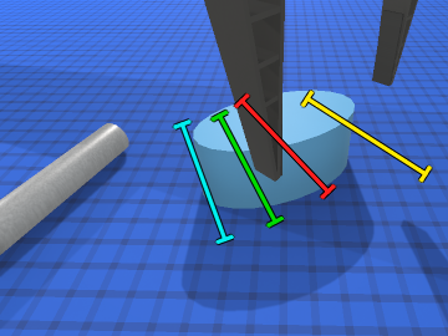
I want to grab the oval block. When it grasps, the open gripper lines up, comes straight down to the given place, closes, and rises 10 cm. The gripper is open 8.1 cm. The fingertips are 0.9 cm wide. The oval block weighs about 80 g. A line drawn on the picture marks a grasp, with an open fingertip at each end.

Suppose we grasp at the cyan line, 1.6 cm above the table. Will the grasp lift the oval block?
No.
